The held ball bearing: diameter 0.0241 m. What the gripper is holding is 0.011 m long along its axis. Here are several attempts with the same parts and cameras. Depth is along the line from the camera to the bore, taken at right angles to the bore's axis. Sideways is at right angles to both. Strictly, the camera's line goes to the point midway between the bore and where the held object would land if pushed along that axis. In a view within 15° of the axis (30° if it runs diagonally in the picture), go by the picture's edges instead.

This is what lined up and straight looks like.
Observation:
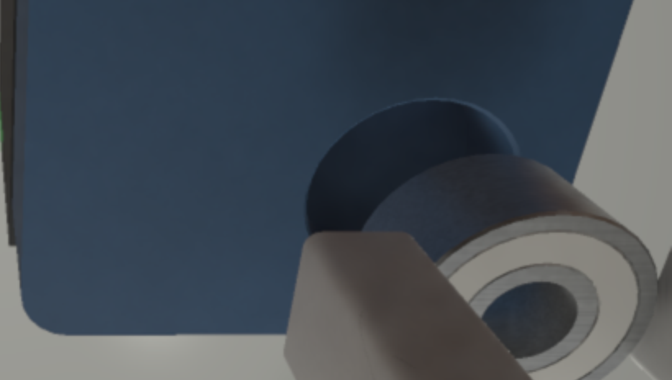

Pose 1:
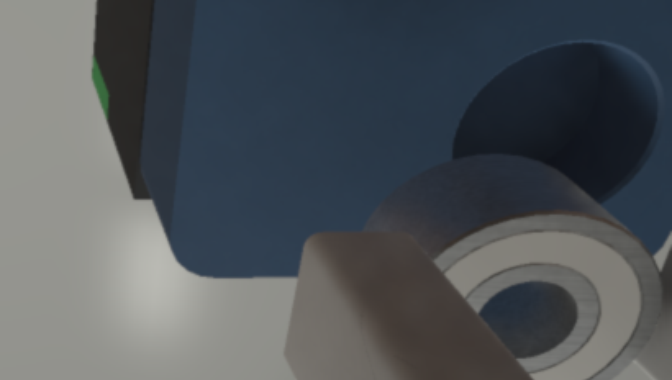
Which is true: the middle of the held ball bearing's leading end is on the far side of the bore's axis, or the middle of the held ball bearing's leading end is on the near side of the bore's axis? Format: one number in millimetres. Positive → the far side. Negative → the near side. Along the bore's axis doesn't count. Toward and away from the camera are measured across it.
-11.7
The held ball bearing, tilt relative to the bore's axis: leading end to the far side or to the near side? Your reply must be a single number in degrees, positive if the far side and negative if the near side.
3
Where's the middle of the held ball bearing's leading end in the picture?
(471, 254)

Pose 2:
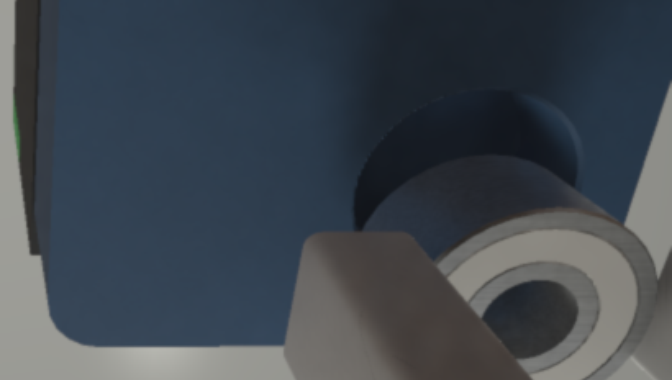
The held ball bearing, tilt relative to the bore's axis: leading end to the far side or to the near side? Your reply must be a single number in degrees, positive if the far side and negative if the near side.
0
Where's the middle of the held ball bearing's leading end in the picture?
(465, 256)

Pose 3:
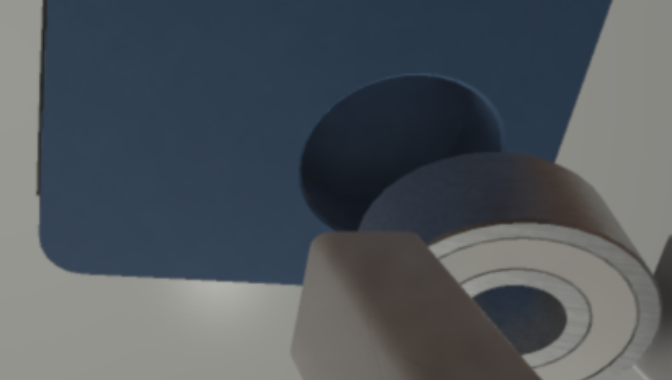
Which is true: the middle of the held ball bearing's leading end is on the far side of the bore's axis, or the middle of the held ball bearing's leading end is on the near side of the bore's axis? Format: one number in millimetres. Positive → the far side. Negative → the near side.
-2.0
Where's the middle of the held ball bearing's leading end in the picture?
(479, 246)

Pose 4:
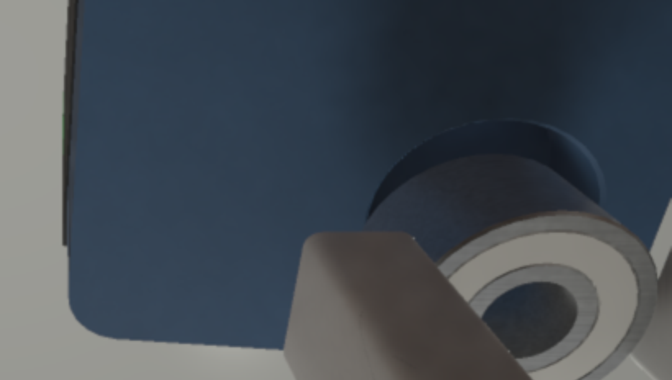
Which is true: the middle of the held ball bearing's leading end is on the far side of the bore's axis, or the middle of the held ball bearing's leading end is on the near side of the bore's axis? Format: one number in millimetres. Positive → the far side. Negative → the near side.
-3.4
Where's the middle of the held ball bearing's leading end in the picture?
(465, 253)

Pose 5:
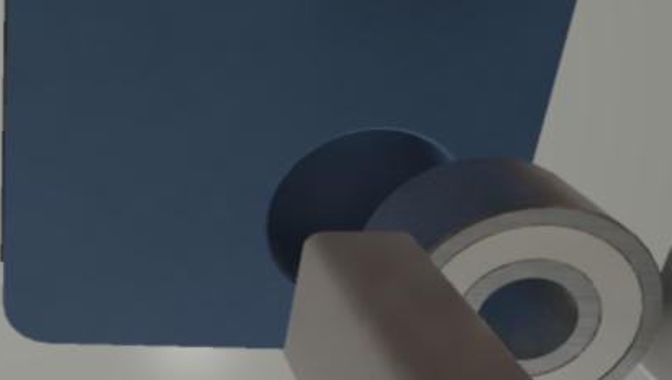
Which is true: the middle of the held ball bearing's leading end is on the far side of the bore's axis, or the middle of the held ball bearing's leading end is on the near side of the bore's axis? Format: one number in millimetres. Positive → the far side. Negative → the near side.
-1.5
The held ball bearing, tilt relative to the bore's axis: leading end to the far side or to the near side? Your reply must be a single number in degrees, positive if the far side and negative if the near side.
4
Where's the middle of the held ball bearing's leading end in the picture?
(472, 260)

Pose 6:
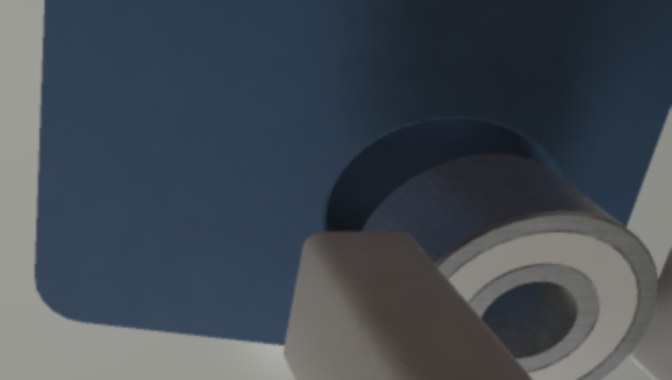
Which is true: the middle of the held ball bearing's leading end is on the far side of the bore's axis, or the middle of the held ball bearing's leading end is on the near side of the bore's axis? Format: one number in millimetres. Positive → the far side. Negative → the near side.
-0.1
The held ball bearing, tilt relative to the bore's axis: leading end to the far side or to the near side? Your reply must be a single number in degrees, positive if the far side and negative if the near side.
-6
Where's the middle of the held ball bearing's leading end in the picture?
(465, 253)
